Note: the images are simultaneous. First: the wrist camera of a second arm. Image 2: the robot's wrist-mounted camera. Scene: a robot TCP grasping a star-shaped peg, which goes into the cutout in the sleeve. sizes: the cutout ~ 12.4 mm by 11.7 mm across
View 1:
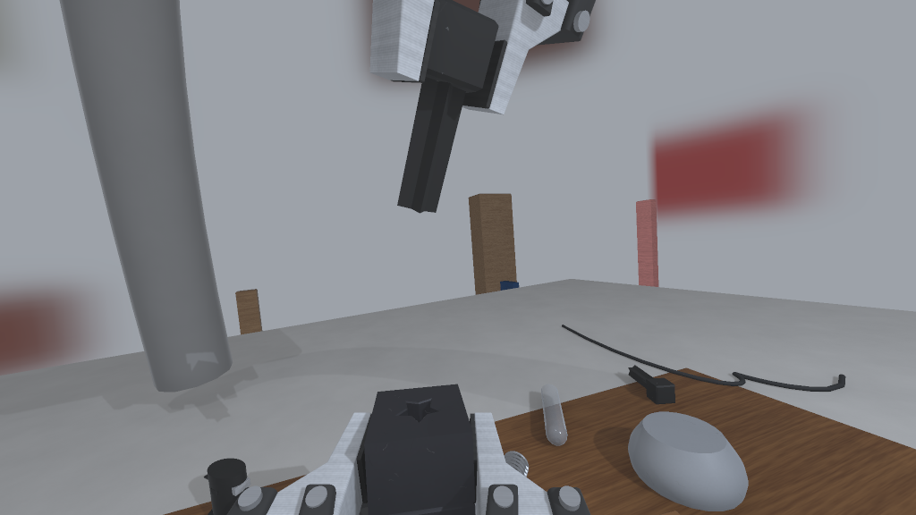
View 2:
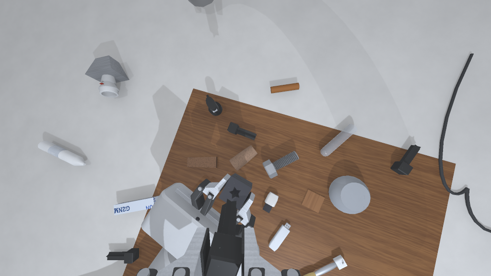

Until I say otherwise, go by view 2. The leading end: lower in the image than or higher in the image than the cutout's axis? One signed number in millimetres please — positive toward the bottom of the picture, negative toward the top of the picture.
-2.4
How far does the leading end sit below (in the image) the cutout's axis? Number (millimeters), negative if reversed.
-2.4
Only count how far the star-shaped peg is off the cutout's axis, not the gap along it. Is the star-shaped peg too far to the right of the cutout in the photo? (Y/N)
Y
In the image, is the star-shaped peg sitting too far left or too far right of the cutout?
Right
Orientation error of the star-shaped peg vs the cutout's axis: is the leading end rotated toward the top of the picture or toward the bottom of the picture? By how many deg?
24.2° up
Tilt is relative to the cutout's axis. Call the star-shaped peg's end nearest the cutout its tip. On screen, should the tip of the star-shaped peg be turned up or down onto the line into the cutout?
down
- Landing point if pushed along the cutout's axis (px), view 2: (238, 190)
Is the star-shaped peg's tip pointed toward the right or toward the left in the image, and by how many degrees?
Toward the left, 3.3°
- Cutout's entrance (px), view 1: (418, 409)
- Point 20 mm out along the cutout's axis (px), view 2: (232, 196)
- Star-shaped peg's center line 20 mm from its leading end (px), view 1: (431, 137)
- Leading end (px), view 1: (415, 207)
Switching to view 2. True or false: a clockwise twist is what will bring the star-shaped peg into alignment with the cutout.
True
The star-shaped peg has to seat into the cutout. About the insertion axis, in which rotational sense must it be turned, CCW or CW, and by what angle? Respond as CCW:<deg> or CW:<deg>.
CW:13.0
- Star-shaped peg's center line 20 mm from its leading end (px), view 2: (227, 225)
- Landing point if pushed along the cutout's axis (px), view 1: (424, 402)
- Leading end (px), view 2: (230, 205)
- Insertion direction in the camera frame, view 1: [0.04, 1.00, 0.06]
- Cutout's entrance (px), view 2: (235, 193)
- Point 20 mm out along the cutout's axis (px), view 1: (415, 343)
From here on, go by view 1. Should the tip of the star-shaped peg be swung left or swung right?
It should be swung right.
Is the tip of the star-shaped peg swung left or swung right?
It's swung left.
